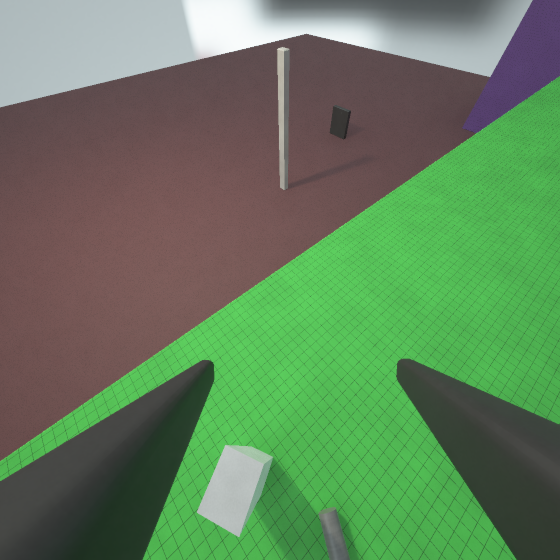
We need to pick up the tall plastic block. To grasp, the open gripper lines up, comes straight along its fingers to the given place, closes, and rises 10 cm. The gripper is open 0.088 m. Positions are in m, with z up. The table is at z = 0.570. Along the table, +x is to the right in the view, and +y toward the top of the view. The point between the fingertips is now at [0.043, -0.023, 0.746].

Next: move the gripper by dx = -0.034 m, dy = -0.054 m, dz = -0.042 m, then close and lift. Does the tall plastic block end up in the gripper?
No.

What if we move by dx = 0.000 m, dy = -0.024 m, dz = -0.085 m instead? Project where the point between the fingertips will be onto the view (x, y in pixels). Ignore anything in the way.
[298, 436]

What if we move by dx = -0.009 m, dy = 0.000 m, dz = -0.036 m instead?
[285, 386]
